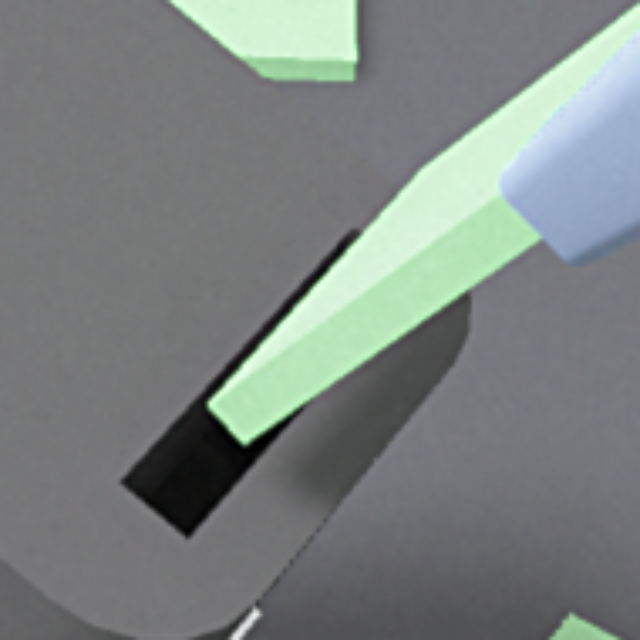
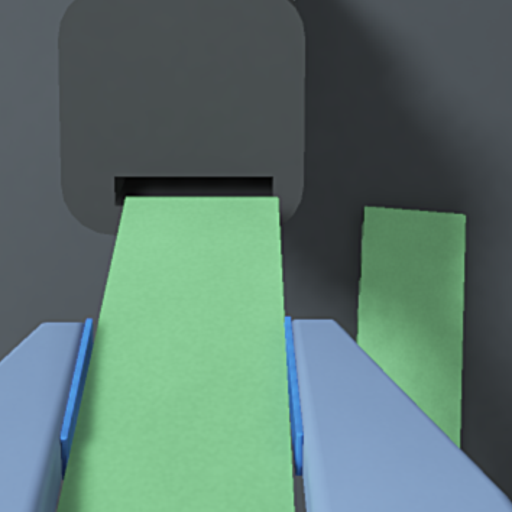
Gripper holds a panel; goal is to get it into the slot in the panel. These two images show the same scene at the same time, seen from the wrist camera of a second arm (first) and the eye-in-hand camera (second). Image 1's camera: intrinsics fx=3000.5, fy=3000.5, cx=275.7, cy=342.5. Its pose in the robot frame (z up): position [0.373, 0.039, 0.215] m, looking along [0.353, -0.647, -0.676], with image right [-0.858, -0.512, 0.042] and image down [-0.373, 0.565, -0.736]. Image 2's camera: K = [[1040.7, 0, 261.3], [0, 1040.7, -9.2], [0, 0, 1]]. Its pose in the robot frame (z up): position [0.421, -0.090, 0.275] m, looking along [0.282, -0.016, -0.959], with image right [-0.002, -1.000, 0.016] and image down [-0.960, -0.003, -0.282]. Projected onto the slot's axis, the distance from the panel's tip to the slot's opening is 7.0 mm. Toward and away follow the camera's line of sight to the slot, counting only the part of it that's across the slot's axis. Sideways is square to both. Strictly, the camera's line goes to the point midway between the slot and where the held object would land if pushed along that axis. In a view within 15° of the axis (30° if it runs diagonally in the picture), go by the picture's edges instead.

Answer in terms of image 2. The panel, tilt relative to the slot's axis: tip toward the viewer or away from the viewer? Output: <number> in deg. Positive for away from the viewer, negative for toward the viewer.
-12
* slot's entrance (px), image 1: [274, 375]
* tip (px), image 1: [335, 301]
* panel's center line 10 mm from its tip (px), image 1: [428, 234]
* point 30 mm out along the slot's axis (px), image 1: [482, 92]
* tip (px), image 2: [202, 205]
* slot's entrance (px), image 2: [194, 191]
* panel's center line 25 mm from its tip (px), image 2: [194, 292]
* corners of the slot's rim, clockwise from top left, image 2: [114, 176], [273, 176], [273, 205], [114, 205]
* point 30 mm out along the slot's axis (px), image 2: [184, 254]
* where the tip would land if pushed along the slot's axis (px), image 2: [203, 192]
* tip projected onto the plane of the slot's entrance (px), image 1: [291, 361]
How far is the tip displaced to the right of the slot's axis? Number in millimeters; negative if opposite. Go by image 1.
+0.3
